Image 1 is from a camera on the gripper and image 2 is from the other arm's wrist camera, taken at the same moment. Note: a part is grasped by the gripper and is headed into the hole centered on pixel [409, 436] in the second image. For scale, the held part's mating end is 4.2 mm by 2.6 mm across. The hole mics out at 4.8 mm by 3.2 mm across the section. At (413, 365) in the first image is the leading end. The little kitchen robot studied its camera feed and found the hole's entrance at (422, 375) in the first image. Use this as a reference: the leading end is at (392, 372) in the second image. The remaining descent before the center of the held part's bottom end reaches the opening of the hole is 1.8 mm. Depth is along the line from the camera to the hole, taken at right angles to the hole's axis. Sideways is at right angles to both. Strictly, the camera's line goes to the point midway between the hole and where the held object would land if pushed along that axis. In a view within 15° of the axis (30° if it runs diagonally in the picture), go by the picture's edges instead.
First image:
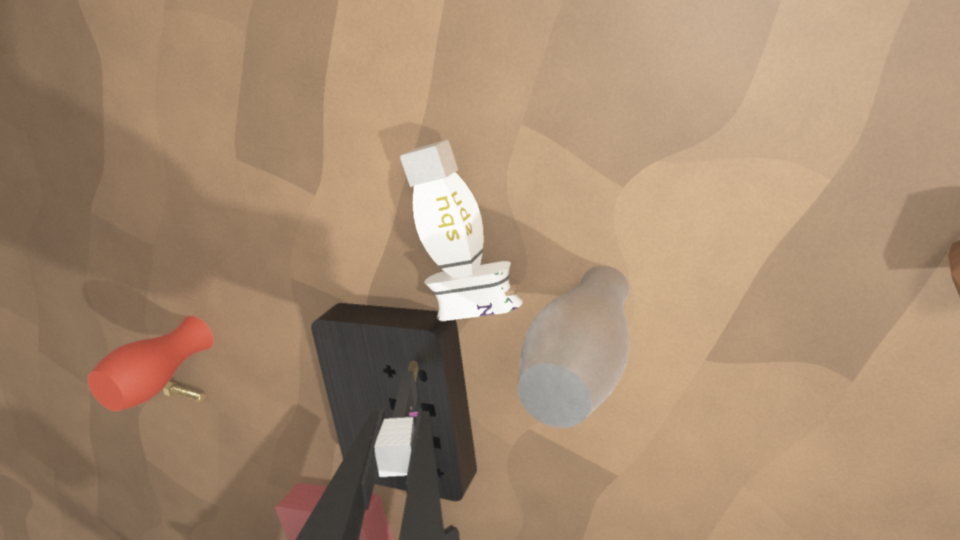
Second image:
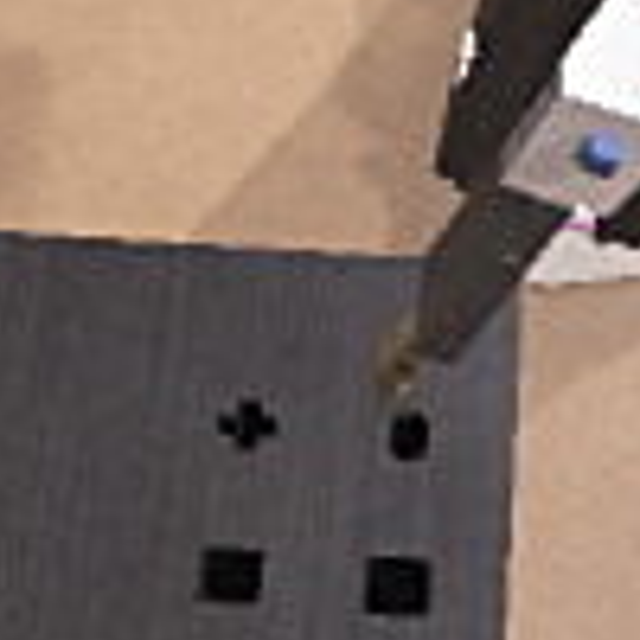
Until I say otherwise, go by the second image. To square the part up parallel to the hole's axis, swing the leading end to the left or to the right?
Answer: Right
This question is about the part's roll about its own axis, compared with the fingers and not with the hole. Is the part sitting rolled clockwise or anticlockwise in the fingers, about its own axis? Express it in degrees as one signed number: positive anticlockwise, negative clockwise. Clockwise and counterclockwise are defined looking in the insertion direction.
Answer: 4
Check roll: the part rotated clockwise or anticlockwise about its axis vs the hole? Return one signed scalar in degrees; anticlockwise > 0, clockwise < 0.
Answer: -1
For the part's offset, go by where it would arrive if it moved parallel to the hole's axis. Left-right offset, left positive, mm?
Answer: 1 mm
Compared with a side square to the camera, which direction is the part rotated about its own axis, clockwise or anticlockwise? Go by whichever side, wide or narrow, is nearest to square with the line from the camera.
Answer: Anticlockwise
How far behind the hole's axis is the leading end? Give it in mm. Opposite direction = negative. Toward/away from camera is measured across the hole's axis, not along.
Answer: 5
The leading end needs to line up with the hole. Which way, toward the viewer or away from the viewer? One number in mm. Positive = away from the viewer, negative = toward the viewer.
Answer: -5
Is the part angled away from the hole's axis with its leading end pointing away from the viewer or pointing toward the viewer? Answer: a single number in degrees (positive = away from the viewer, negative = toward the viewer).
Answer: 3
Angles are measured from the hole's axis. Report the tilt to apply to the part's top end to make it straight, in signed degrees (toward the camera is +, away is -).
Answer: -3°
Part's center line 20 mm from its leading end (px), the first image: (406, 402)
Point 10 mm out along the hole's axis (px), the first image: (409, 392)
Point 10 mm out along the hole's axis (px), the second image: (409, 367)
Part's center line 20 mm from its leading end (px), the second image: (486, 246)
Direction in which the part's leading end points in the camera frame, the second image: [-0.42, 0.54, 0.73]
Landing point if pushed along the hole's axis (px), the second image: (392, 384)
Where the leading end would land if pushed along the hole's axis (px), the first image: (416, 362)
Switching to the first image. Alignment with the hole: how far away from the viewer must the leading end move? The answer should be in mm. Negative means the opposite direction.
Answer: 3
